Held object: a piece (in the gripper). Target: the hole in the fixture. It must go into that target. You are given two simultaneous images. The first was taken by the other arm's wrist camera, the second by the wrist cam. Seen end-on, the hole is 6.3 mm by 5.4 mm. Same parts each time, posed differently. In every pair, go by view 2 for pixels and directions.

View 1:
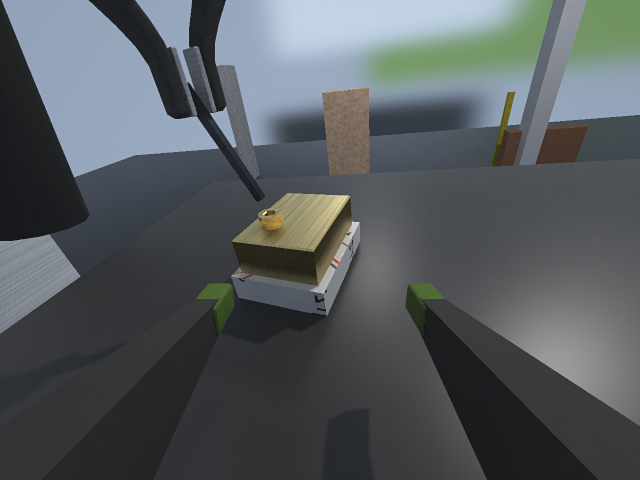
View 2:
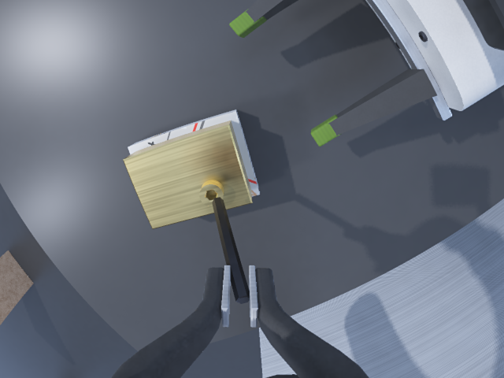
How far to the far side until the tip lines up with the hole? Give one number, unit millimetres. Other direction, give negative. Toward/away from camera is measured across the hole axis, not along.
2
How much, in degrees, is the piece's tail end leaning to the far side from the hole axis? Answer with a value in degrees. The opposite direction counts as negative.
13
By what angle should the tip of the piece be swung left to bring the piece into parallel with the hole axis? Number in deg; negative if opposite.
-17
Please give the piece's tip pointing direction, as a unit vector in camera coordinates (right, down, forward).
[-0.26, -0.62, 0.74]

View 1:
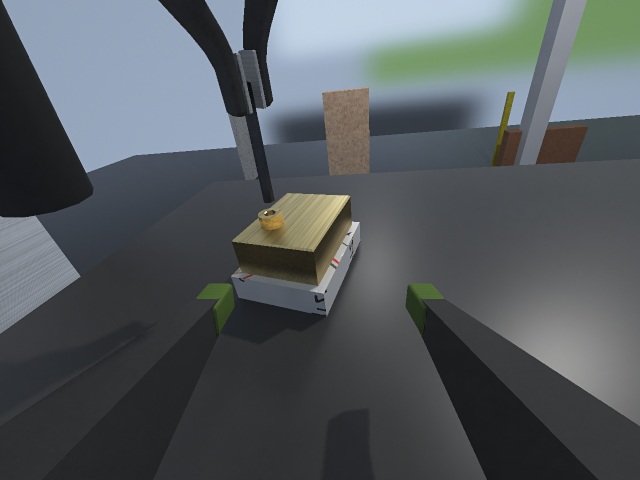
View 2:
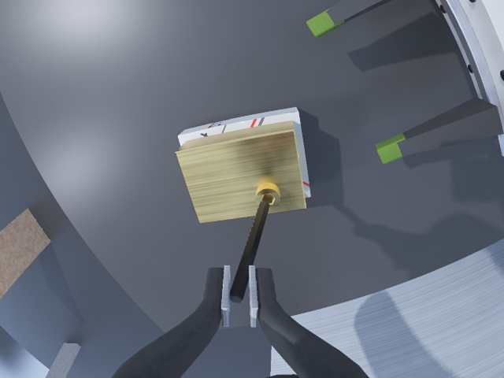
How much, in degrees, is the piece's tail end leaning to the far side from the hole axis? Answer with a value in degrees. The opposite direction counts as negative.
8
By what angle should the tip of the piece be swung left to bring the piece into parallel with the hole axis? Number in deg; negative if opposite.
8
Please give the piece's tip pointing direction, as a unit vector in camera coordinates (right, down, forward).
[0.21, -0.58, 0.79]

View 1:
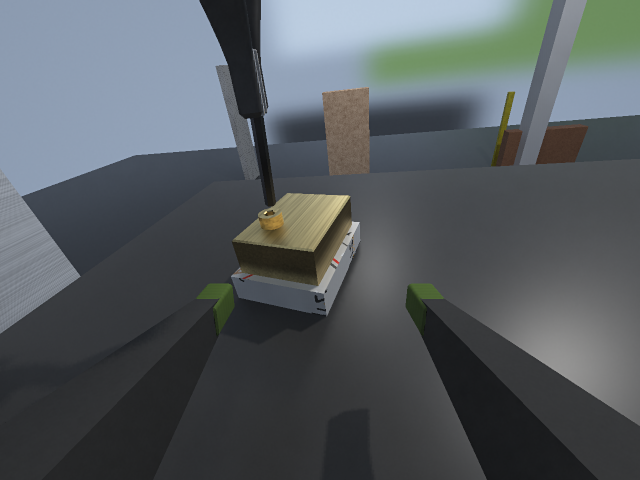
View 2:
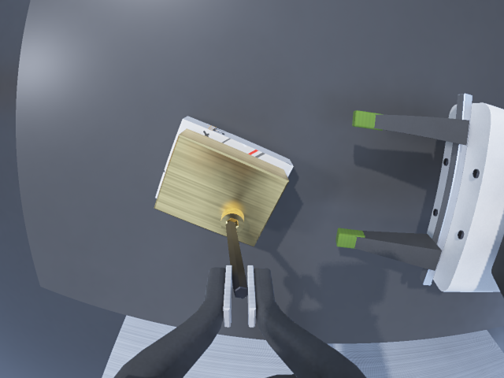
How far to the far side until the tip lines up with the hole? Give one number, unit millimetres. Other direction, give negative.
1
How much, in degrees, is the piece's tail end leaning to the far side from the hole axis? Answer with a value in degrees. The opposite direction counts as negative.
-5
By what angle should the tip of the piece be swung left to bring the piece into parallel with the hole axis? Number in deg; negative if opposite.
-6
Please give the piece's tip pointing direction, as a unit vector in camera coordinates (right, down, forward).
[-0.15, -0.33, 0.93]

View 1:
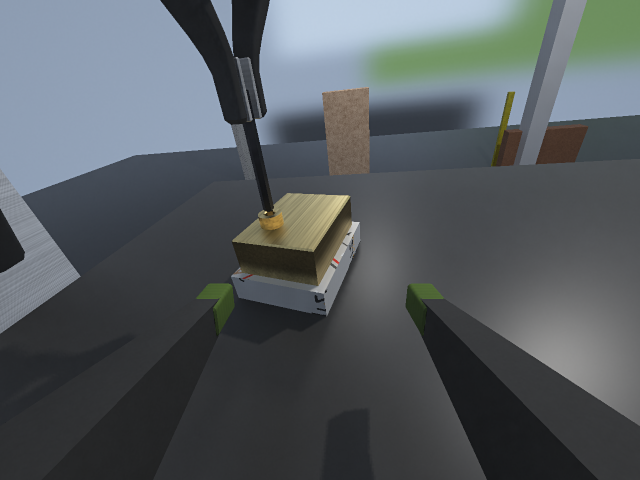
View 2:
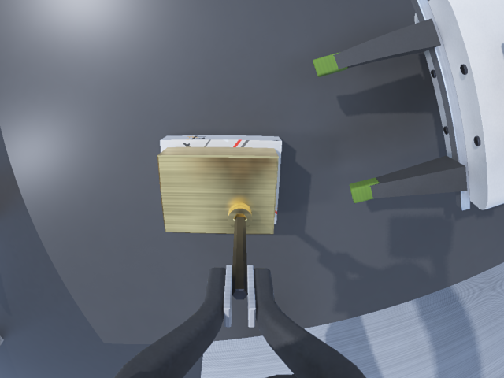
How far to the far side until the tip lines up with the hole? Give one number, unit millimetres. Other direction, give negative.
0
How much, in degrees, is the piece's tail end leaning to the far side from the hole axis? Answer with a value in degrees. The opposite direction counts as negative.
0
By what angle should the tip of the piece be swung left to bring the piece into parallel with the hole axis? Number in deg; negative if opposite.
0
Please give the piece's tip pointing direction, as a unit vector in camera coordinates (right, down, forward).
[-0.05, -0.38, 0.92]

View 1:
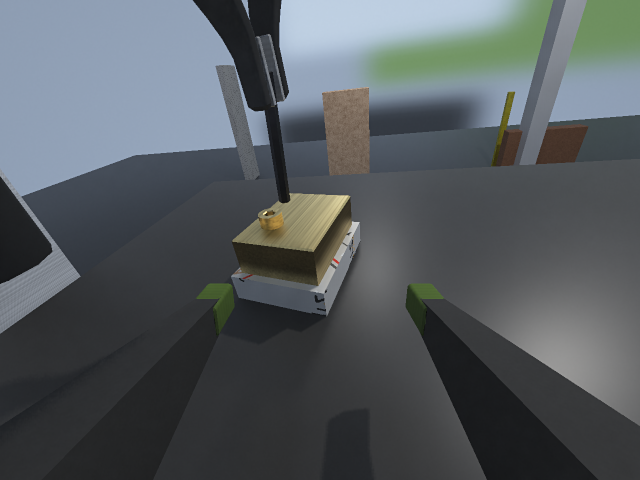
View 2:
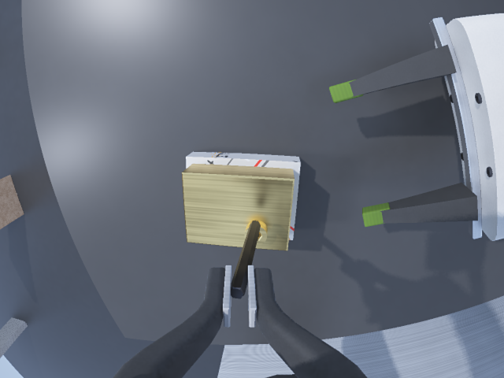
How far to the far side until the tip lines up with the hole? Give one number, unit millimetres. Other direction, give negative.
11
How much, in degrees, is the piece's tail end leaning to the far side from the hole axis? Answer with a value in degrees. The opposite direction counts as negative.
-1
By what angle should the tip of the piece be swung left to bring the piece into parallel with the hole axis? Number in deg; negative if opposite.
2
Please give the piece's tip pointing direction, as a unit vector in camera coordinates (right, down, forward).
[0.12, -0.34, 0.93]
